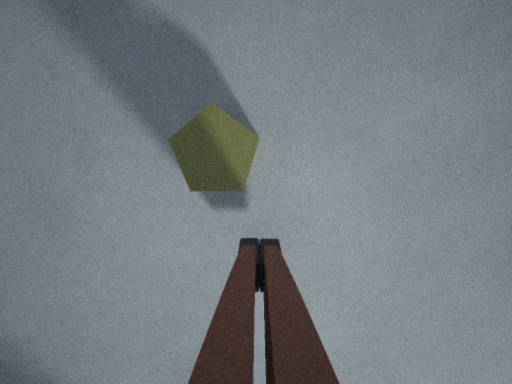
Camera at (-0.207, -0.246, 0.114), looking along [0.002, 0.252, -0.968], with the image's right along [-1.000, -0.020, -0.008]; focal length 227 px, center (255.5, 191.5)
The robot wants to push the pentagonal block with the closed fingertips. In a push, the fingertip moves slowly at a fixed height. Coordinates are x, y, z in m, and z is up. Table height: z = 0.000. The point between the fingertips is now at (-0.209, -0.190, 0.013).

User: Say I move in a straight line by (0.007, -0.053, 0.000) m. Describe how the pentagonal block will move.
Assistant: It slides, and turns counterclockwise by about 45° (seen from above).
